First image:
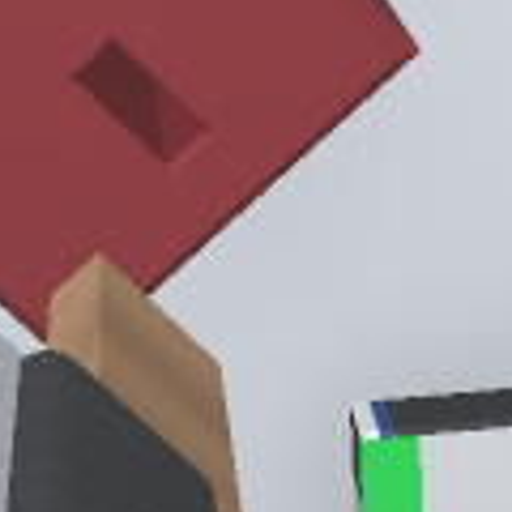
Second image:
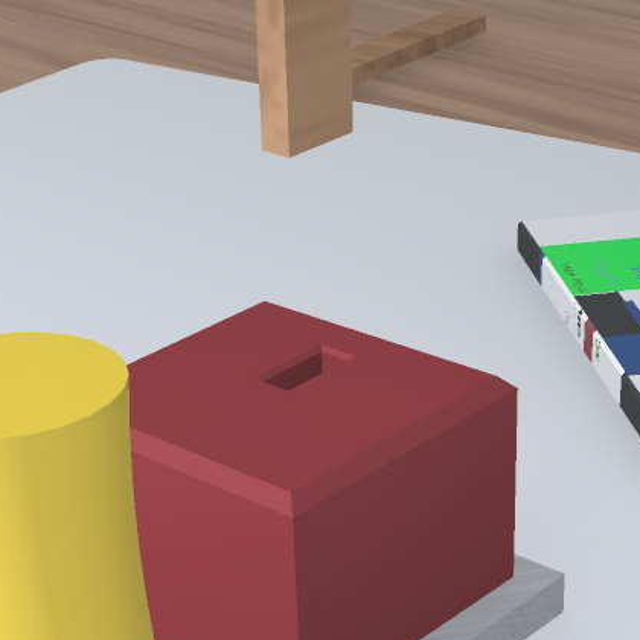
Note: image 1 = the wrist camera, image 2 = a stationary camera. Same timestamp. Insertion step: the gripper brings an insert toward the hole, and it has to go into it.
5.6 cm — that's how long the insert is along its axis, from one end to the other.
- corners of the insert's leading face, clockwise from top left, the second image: [262, 150], [325, 124], [353, 131], [289, 158]
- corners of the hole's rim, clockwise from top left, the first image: [74, 81], [113, 45], [205, 134], [167, 169]
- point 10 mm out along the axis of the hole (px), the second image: [301, 290]
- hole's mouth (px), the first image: [140, 108]
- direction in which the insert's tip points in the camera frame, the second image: [0.04, 0.85, 0.52]
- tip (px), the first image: [136, 330]
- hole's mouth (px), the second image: [304, 367]
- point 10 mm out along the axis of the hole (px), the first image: [147, 165]
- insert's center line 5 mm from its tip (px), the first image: [138, 382]
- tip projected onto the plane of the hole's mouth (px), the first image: [120, 123]
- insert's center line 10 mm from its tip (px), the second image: [305, 52]
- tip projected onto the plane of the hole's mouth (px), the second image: [317, 372]

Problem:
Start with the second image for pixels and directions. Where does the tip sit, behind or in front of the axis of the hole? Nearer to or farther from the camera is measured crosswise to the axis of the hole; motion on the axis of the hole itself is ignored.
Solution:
in front

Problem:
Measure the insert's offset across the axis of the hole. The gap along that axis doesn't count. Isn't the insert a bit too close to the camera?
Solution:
Yes
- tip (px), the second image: [307, 141]

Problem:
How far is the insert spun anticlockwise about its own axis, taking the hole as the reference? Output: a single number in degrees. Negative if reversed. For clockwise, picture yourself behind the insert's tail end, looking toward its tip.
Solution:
0
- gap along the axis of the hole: 28.5 mm

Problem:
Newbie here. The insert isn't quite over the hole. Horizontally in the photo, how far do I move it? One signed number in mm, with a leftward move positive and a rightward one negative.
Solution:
+1.4 mm

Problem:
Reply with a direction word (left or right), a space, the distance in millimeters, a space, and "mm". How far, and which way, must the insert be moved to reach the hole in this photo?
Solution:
left 1.4 mm
